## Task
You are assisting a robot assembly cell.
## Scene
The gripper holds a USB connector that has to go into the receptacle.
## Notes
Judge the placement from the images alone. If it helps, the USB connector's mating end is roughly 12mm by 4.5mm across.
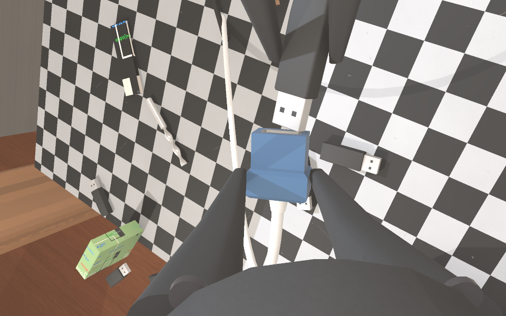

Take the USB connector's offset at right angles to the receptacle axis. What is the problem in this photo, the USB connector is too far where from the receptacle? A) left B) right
B
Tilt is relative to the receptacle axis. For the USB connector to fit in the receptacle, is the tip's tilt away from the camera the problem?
Yes
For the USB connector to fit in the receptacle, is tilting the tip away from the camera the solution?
No
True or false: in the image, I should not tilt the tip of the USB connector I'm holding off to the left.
True
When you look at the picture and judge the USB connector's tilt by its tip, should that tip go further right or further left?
The tip should go further right.
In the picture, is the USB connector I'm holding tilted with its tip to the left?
Yes
